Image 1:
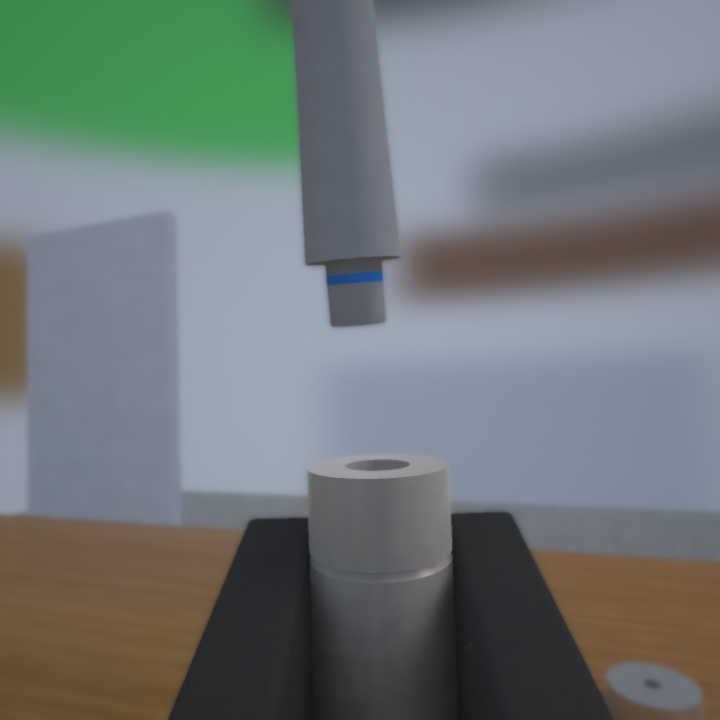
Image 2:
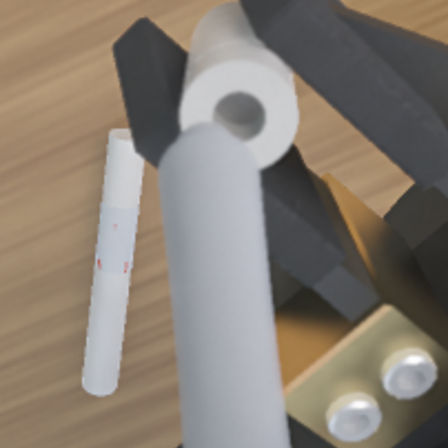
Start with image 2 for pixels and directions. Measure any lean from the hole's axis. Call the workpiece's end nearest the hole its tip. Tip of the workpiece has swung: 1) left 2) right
1
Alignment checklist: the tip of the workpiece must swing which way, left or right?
right
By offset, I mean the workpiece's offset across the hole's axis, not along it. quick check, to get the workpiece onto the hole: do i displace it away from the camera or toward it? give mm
away from the camera, 1.1 mm
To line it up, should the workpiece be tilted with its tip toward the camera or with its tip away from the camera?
Tilt it 8° with its tip away from the camera.
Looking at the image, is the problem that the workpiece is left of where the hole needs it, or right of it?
It's left of it.
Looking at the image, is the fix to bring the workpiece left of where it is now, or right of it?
The fix is to bring it right.
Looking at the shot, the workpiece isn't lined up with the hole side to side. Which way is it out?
Left
